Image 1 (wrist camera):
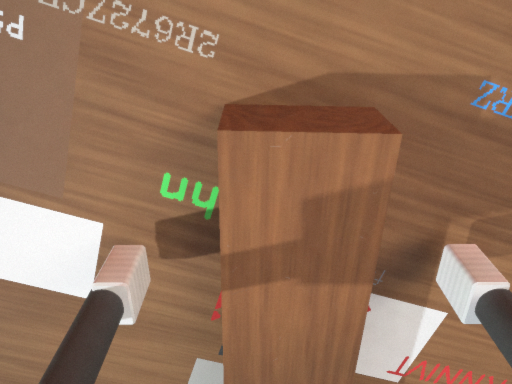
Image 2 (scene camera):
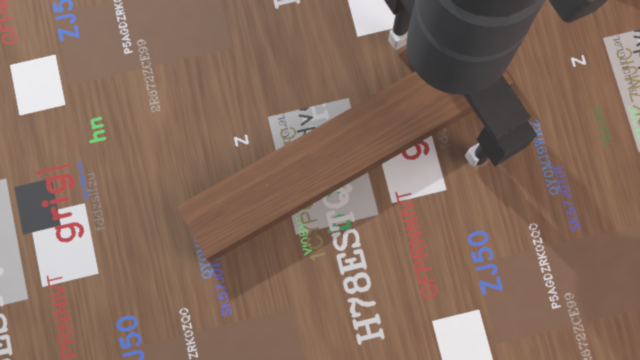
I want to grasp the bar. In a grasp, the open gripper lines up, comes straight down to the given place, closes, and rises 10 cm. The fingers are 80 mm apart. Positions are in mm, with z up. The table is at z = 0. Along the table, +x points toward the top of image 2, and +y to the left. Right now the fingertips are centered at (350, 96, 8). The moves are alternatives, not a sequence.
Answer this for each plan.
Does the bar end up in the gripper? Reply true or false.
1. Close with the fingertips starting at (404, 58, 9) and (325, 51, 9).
false
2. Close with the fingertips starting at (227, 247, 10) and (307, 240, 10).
false
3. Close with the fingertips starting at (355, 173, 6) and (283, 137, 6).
true
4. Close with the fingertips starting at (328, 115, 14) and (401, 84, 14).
false
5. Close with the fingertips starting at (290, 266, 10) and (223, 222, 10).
true
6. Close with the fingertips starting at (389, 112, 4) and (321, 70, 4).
true
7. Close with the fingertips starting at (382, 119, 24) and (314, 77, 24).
false
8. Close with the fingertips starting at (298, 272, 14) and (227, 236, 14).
false
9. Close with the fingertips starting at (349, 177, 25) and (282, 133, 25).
false
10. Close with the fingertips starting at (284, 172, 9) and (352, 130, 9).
false
